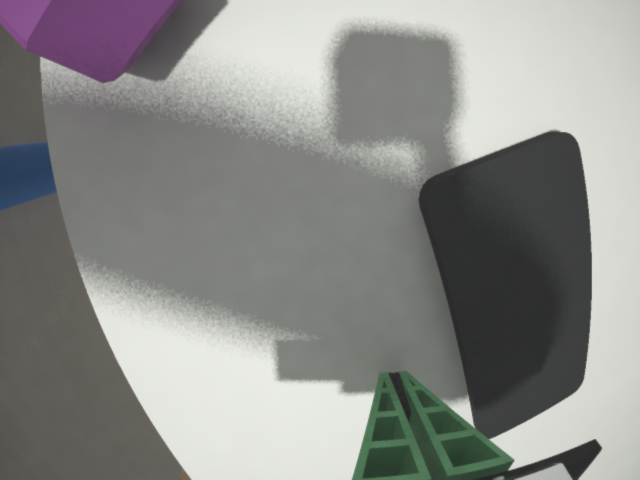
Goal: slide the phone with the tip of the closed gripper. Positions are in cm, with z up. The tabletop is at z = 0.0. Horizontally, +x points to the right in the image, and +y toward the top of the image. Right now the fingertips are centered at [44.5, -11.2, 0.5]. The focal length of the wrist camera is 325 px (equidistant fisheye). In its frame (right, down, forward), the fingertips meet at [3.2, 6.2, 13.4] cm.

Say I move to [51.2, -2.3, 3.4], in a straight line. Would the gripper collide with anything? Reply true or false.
false

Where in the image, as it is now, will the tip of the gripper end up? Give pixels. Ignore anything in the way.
[609, 196]

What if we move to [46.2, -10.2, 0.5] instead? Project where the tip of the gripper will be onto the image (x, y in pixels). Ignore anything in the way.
[431, 359]

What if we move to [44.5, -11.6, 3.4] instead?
[403, 432]
